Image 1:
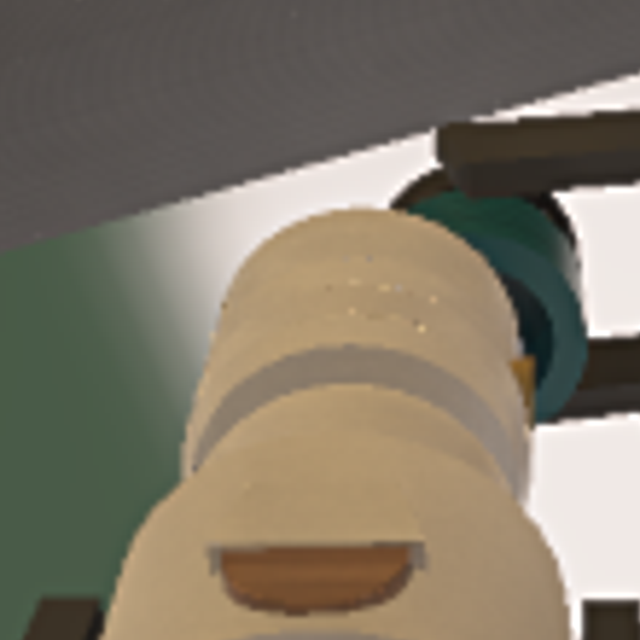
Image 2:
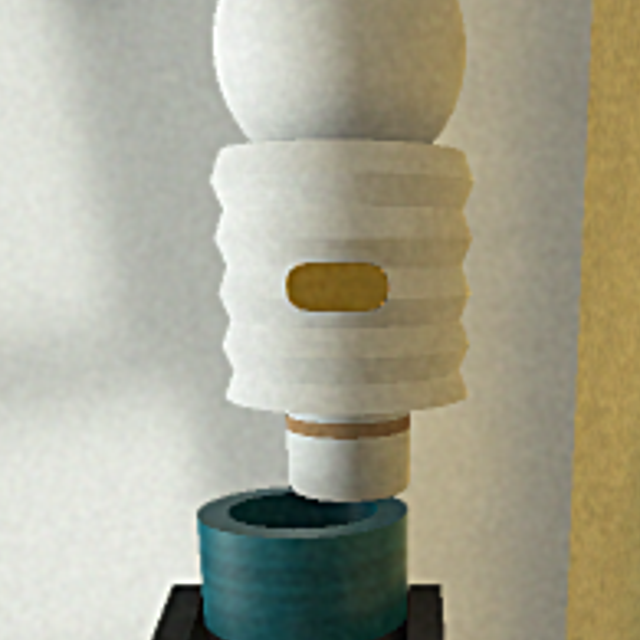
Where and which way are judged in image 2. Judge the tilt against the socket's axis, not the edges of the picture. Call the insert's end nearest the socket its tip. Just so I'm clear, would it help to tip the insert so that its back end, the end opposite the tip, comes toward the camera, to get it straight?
No
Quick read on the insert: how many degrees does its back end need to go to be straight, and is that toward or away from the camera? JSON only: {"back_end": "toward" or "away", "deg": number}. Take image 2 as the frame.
{"back_end": "away", "deg": 2}
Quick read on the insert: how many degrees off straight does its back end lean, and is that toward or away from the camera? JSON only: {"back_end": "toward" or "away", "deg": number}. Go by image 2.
{"back_end": "toward", "deg": 2}
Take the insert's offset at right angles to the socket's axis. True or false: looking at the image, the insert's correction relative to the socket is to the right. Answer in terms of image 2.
False
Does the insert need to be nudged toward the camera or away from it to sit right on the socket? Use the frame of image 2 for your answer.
Toward it
